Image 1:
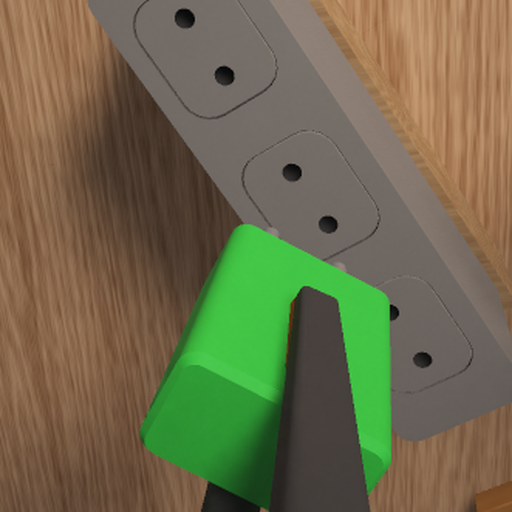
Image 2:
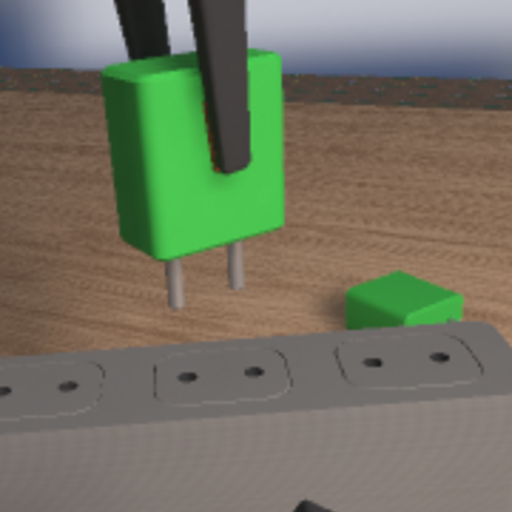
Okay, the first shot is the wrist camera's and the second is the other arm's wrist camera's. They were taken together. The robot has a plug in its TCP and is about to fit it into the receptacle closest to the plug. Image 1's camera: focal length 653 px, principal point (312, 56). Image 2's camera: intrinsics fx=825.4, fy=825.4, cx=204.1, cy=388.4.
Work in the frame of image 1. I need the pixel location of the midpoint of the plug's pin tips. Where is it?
(304, 251)
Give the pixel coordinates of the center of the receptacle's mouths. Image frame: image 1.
(310, 198)
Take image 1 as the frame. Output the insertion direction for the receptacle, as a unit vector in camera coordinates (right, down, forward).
[0.11, -0.27, 0.96]
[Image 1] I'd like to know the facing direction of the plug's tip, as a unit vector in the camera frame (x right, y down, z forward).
[0.11, -0.27, 0.96]
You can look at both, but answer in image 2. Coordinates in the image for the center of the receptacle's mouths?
(220, 374)
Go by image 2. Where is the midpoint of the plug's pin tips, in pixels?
(207, 297)
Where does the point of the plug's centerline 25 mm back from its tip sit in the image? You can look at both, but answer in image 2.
(201, 206)
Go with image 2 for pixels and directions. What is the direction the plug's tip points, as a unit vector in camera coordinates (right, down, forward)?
[0.07, 0.86, 0.50]
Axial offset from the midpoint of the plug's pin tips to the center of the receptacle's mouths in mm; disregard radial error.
24.0 mm
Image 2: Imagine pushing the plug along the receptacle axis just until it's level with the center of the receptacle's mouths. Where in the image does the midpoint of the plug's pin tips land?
(212, 375)
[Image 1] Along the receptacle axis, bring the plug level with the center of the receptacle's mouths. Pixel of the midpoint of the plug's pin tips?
(314, 205)
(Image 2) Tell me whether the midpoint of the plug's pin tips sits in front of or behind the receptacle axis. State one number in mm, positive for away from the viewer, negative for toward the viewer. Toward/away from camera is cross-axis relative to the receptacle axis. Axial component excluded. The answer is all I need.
0.1
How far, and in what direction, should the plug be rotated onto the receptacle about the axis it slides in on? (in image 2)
30 degrees clockwise
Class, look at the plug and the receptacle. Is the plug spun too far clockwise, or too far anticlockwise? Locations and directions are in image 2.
anticlockwise
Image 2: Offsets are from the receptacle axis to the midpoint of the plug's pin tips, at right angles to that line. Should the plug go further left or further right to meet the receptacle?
right
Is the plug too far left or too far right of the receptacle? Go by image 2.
left
